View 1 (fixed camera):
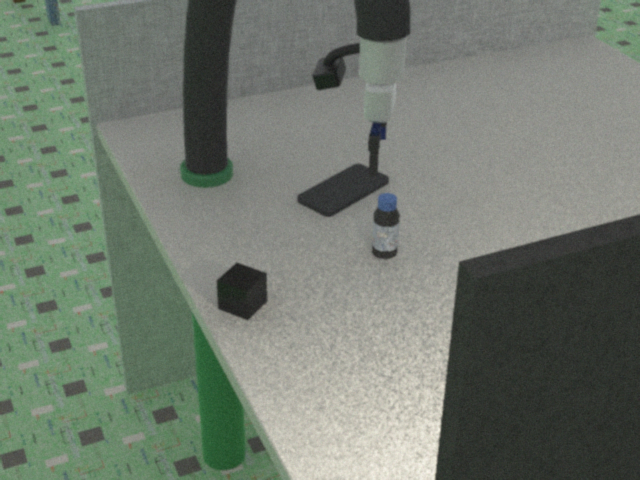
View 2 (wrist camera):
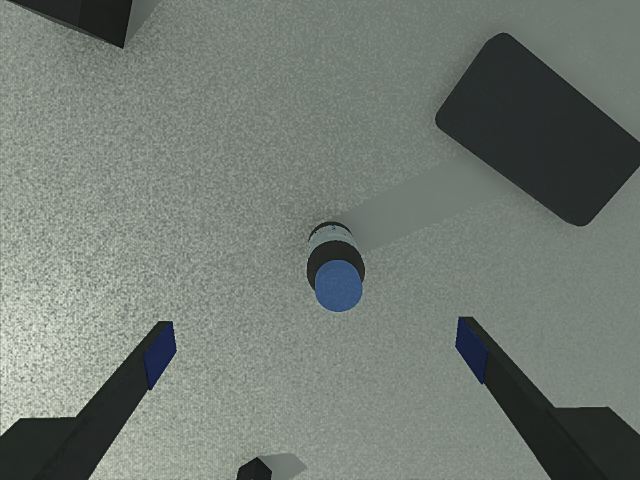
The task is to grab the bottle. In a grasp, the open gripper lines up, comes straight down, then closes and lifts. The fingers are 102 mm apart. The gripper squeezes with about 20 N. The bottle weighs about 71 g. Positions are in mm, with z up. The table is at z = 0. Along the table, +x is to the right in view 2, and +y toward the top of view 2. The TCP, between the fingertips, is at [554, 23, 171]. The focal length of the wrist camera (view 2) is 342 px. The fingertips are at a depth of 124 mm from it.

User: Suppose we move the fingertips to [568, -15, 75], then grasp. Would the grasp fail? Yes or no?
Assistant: Yes

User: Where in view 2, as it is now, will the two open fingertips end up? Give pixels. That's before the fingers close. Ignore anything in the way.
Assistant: [260, 308] and [413, 305]

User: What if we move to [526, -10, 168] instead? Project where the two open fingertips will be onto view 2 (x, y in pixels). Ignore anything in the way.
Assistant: [117, 406] and [375, 402]

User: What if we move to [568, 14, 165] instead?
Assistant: [220, 348] and [483, 343]

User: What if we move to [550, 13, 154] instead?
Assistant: [183, 336] and [427, 332]

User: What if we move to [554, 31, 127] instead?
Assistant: [209, 271] and [421, 268]

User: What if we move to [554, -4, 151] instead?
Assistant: [200, 365] and [431, 361]

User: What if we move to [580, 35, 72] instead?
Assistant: [275, 234] and [436, 232]

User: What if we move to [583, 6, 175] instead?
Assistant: [257, 383] and [534, 378]
